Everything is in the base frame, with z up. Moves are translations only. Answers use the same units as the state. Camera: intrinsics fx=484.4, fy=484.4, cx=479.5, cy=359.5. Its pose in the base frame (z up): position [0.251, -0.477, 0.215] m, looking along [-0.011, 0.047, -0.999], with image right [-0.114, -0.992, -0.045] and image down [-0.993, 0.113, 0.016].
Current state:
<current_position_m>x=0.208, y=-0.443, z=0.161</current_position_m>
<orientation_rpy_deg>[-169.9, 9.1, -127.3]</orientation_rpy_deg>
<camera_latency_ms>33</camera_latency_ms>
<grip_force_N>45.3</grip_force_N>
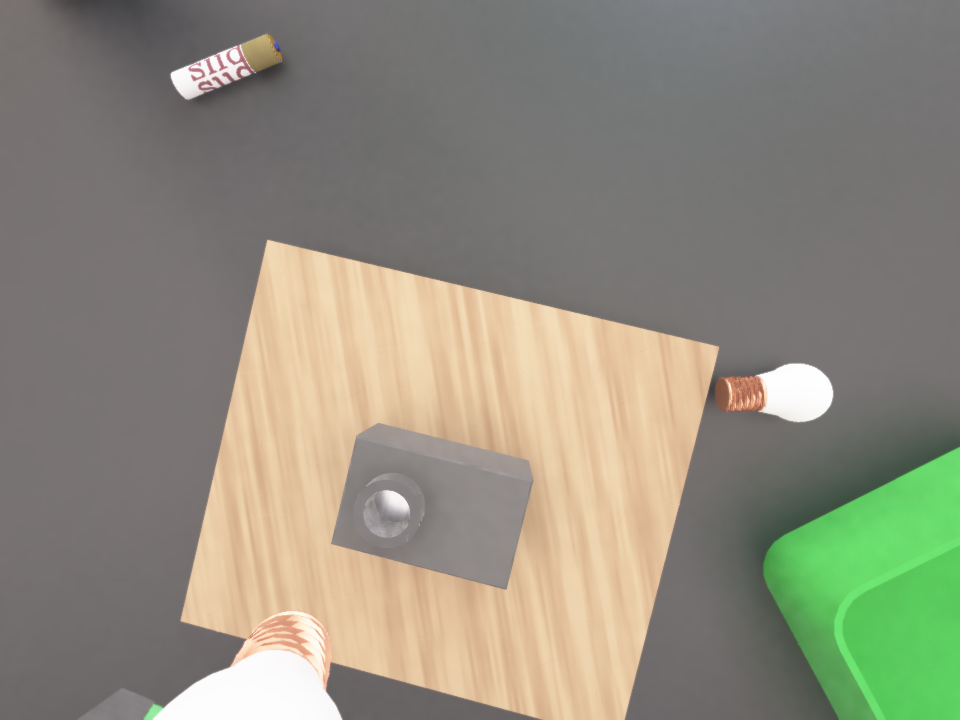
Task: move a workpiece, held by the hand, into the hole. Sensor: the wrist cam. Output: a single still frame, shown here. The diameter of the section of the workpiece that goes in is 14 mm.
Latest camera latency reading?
33 ms
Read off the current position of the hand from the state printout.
x=0.208, y=-0.443, z=0.161
